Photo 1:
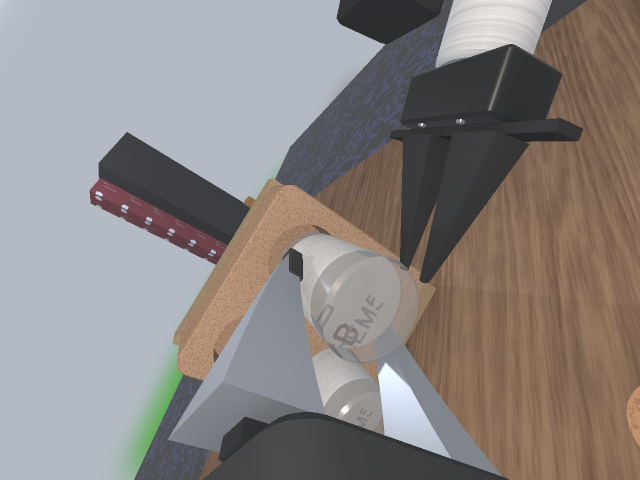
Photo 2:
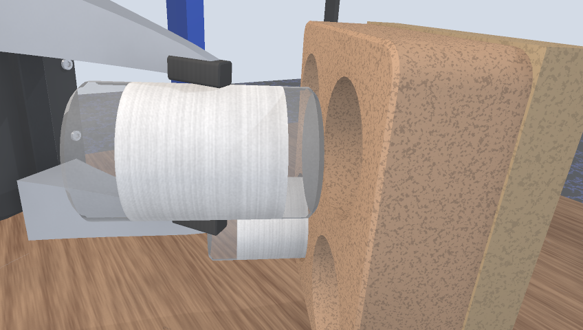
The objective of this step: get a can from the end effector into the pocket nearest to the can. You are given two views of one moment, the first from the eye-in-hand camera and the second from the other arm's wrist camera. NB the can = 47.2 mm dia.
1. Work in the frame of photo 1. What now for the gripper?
It's lined up and straight, so guide it straight in.
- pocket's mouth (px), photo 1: (305, 262)
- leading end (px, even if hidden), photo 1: (312, 267)
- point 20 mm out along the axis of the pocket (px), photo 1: (315, 269)
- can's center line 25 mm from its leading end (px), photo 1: (327, 278)
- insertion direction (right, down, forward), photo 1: [-0.37, -0.15, 0.92]
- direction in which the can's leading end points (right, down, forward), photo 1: [-0.37, -0.16, 0.92]
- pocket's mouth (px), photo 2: (339, 149)
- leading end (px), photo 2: (311, 153)
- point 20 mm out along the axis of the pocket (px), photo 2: (285, 148)
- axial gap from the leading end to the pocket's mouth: 0.0104 m
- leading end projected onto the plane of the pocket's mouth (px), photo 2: (339, 153)
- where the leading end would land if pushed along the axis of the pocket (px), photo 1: (307, 263)
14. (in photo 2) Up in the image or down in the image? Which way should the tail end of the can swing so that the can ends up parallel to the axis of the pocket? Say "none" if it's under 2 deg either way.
none
